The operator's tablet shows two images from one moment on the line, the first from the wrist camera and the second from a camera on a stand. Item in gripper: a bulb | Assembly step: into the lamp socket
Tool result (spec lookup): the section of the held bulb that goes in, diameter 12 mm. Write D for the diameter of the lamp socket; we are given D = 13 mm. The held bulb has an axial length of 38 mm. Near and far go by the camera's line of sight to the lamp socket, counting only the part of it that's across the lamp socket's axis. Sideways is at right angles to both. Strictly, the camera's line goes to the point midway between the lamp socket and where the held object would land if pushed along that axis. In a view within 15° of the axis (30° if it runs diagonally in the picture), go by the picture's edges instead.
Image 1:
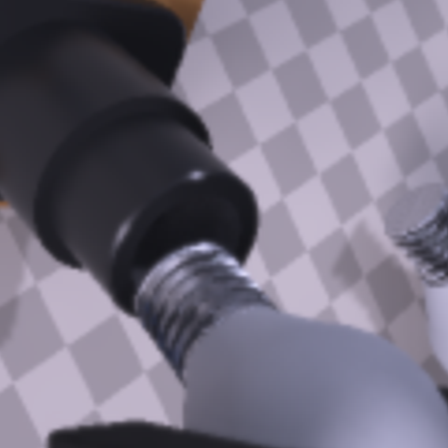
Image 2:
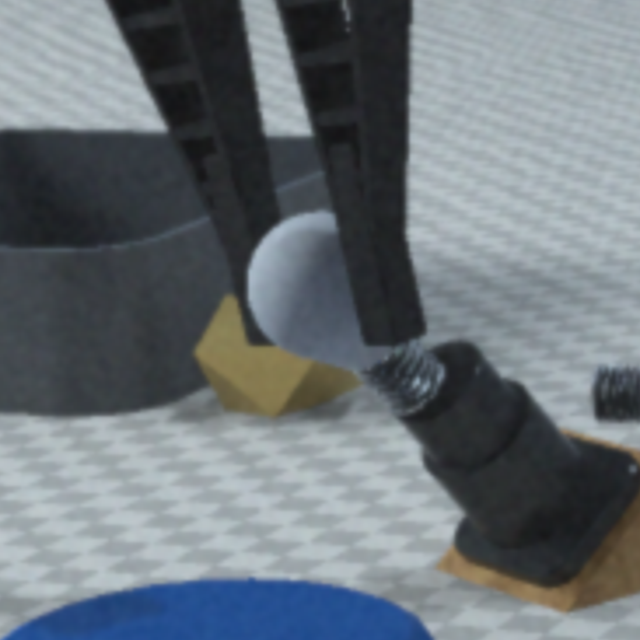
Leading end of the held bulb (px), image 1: [185, 288]
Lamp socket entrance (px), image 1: [187, 250]
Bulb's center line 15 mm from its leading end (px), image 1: [255, 379]
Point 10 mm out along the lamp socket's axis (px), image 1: [240, 305]
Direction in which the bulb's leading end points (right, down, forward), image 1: [-0.46, -0.48, 0.75]
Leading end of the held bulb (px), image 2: [417, 390]
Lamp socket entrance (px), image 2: [434, 380]
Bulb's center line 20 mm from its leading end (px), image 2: [344, 312]
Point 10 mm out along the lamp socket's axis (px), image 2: [402, 342]
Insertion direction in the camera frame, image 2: [0.54, 0.55, 0.63]
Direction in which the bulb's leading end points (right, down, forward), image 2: [0.60, 0.57, 0.56]
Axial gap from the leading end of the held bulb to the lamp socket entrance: 1.7 mm
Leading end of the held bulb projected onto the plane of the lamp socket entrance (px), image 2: [423, 396]
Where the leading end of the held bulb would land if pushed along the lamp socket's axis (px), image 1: [177, 279]

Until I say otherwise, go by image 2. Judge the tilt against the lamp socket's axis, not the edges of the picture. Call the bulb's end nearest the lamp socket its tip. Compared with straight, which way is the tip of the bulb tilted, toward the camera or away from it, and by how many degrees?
Toward the camera, 5°

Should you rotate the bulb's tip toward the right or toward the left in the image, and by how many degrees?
Toward the left, 2°

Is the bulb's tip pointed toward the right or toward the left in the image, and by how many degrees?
Toward the right, 2°

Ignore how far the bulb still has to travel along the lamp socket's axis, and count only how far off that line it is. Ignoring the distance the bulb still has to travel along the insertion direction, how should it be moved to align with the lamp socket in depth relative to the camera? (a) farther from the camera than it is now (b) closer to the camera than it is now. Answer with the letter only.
a

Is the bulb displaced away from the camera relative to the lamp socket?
No

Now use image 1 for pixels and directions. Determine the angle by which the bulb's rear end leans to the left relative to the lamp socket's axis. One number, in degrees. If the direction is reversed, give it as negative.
4

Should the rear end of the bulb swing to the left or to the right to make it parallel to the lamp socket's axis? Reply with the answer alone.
Right
